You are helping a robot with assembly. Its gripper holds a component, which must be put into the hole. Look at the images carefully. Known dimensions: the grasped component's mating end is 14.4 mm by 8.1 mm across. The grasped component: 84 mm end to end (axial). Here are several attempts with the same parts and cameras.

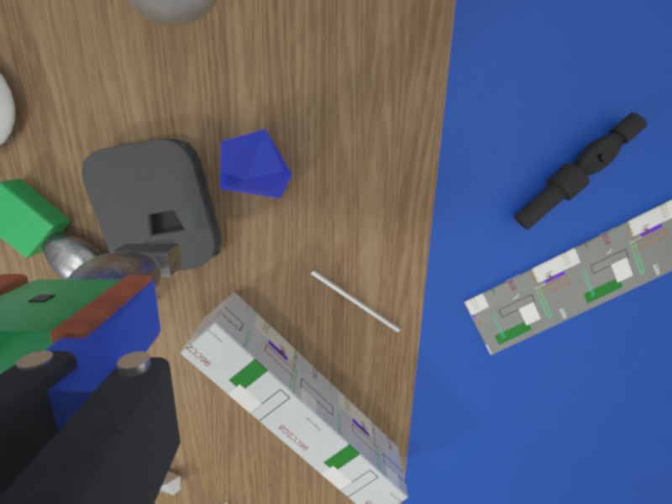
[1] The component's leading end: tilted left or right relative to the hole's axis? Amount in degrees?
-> left, 3 deg
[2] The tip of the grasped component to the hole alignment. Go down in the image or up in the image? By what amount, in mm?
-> up, 4 mm

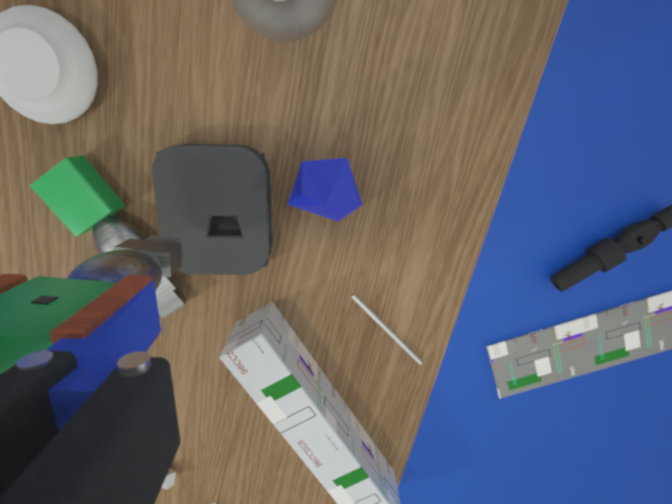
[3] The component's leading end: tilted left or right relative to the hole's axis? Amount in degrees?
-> left, 1 deg
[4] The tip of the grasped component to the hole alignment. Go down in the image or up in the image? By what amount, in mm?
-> 0 mm
